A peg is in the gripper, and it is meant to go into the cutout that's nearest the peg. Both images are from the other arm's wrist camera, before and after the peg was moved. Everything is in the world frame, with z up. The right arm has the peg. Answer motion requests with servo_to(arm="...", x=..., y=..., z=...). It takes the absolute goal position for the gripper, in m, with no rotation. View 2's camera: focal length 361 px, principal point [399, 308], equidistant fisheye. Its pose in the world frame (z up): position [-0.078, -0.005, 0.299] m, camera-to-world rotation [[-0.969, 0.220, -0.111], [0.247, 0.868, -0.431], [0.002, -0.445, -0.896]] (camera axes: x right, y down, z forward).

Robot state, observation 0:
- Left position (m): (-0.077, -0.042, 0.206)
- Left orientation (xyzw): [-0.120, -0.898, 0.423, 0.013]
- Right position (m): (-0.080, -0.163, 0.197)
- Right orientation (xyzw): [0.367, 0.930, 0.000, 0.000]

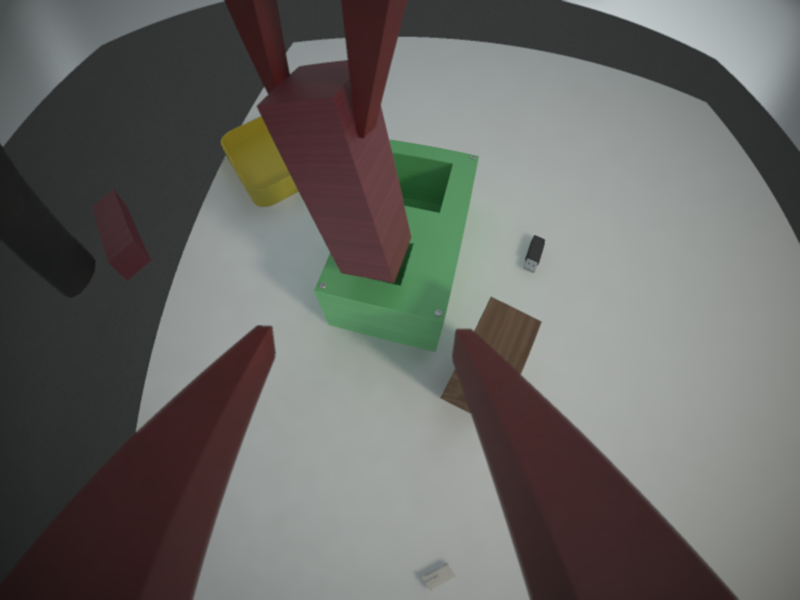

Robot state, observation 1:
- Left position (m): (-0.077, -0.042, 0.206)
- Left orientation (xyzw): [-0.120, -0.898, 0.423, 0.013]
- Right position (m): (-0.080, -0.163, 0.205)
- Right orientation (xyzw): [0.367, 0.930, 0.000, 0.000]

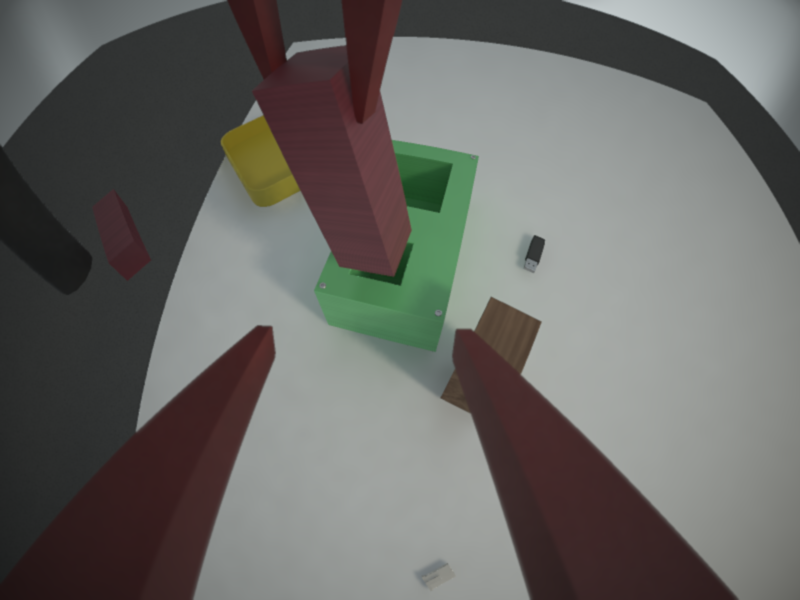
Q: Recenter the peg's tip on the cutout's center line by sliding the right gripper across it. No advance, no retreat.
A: servo_to(arm="right", x=-0.086, y=-0.174, z=0.205)
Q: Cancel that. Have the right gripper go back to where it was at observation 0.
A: servo_to(arm="right", x=-0.080, y=-0.163, z=0.197)
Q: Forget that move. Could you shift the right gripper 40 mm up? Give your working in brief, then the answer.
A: Now at (-0.080, -0.163, 0.205)
Move by (0.000, 0.000, 0.040)
x: -0.080 + 0.000 = -0.080
y: -0.163 + 0.000 = -0.163
z: 0.205 + 0.040 = 0.245
Answer: servo_to(arm="right", x=-0.080, y=-0.163, z=0.245)
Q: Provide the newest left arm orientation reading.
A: [-0.120, -0.898, 0.423, 0.013]
